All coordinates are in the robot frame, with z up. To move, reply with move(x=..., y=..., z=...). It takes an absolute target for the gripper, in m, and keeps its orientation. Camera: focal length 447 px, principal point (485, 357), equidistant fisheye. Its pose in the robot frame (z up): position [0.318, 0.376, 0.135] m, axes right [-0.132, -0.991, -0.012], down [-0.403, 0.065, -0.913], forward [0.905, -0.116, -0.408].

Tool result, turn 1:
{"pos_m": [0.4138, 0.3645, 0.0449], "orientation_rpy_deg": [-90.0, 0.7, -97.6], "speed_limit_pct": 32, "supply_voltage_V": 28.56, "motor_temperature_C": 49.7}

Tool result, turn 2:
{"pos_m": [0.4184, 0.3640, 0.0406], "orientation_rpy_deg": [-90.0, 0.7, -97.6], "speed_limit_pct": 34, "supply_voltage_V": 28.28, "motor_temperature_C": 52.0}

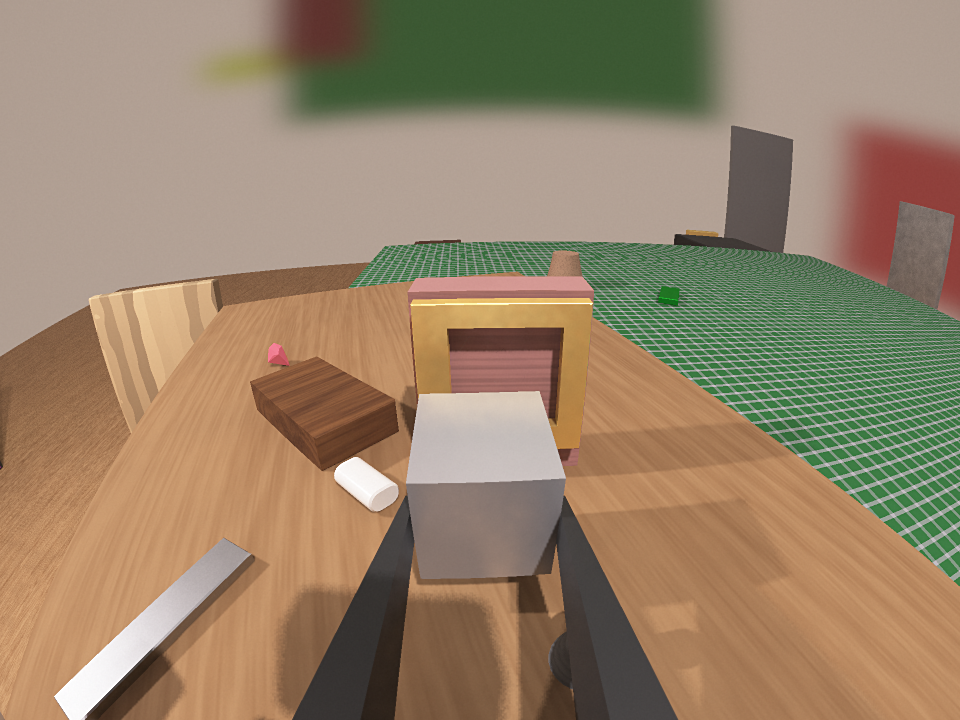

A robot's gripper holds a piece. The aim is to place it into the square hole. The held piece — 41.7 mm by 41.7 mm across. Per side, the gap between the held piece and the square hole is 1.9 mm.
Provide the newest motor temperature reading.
52.0 C
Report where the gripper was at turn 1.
[0.4138, 0.3645, 0.0449]
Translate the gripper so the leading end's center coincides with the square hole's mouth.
move(x=0.4428, y=0.3503, z=0.0526)
